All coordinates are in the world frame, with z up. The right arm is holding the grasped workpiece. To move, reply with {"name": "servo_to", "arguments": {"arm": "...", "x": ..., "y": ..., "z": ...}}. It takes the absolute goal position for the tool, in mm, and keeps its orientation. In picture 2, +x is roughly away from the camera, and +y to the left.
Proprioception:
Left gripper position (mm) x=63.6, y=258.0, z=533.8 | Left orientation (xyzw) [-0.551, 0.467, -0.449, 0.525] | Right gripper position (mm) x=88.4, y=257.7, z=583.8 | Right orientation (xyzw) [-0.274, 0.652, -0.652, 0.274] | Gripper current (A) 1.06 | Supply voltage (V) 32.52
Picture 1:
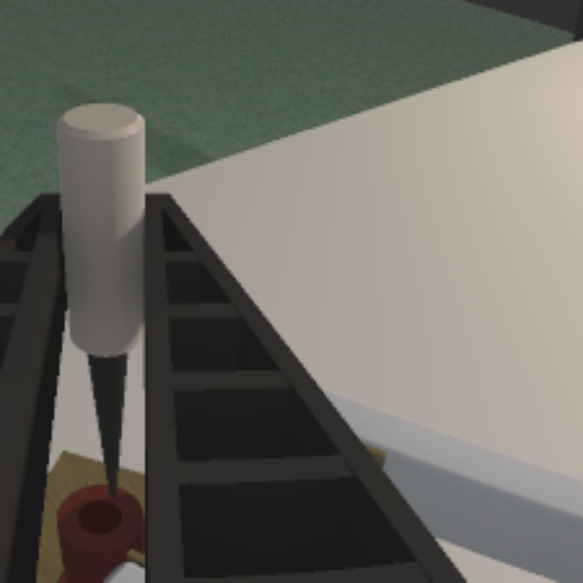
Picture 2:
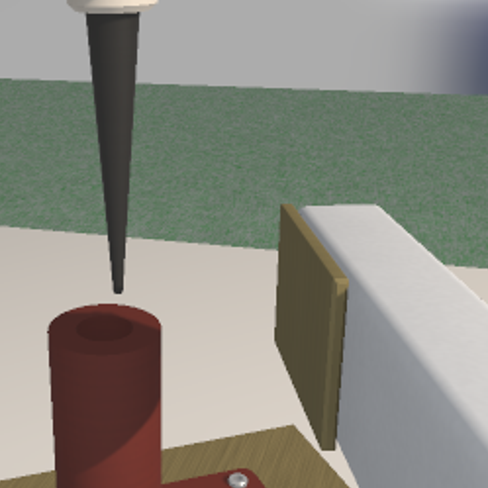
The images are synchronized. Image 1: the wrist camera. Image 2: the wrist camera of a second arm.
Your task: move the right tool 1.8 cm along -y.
{"name": "servo_to", "arguments": {"arm": "right", "x": 88.4, "y": 239.7, "z": 583.8}}

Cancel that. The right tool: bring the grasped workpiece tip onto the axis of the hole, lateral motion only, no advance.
{"name": "servo_to", "arguments": {"arm": "right", "x": 90.0, "y": 260.4, "z": 583.8}}

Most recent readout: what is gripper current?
1.06 A
